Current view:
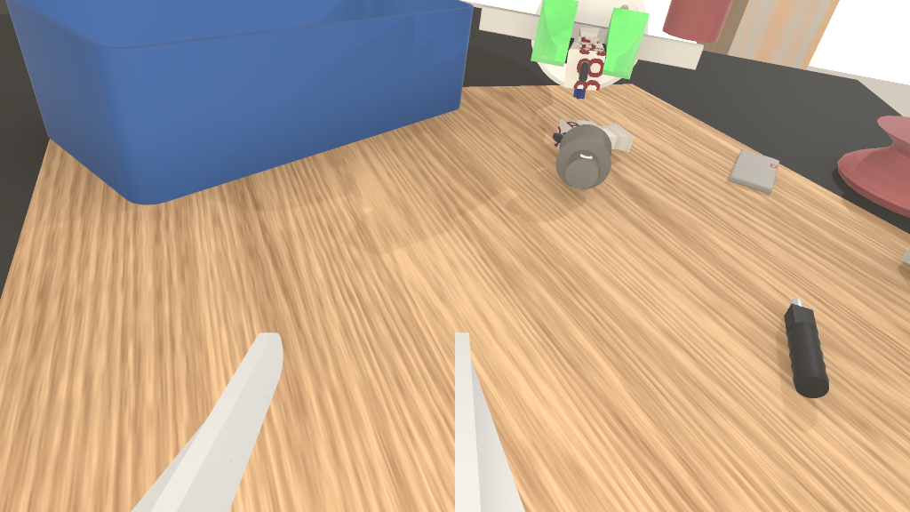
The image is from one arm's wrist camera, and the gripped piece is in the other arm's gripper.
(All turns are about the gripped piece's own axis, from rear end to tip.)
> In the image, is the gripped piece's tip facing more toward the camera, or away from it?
toward

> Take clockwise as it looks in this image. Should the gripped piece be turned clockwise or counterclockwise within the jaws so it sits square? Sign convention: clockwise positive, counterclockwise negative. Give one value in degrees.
5.0
